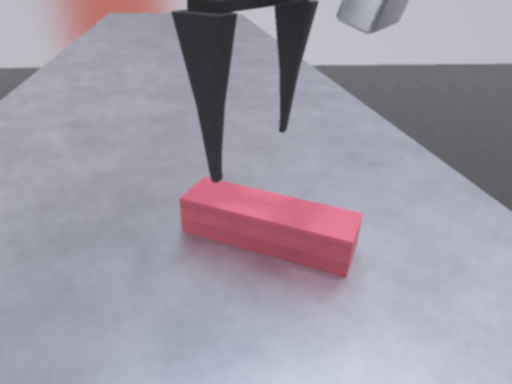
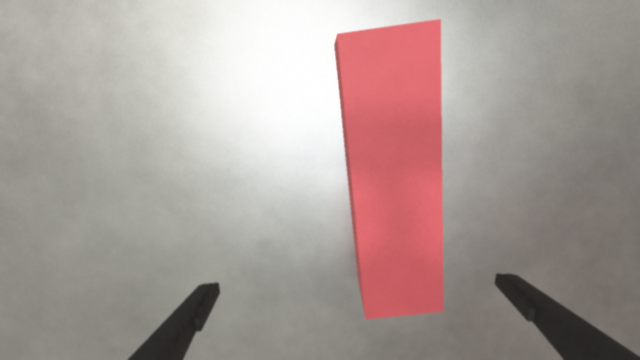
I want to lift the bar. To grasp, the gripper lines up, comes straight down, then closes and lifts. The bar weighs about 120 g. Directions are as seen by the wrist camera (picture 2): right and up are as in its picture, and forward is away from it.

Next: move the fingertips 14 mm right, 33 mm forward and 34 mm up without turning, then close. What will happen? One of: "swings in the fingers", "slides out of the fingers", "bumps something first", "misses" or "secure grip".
secure grip

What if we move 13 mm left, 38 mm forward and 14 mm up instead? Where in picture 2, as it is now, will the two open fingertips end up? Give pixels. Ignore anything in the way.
(219, 230) and (421, 223)

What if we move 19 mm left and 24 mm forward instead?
(193, 267) and (417, 260)

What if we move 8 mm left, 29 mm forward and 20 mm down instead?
(224, 308) and (439, 301)

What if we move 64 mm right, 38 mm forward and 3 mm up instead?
(379, 252) and (582, 245)

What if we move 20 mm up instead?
(220, 230) and (495, 221)

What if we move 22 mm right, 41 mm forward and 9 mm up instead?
(291, 239) and (490, 232)

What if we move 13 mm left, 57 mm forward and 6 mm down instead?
(230, 260) and (408, 254)
